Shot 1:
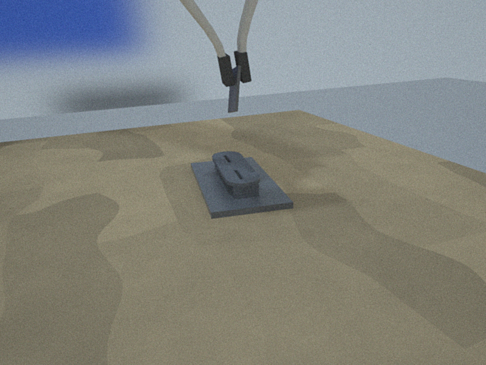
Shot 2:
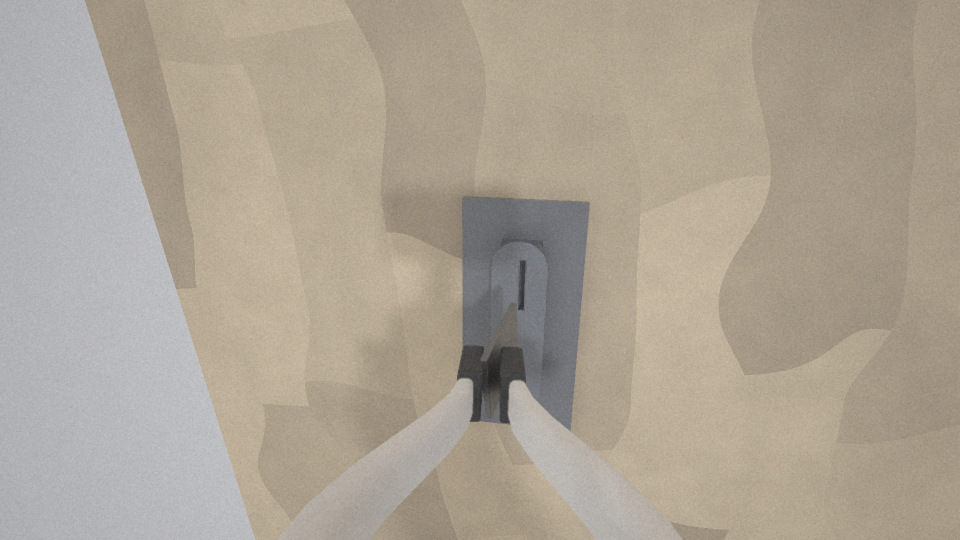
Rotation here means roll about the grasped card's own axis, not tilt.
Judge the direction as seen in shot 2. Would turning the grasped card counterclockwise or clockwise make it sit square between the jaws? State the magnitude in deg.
Clockwise, 5°

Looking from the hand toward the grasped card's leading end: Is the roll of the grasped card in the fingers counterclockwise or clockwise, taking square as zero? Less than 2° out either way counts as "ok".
Counterclockwise

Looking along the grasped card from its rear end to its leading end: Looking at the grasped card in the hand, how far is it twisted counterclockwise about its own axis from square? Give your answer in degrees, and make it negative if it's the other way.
5

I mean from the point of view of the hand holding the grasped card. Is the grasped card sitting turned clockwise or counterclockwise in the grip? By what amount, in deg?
Counterclockwise, 5°
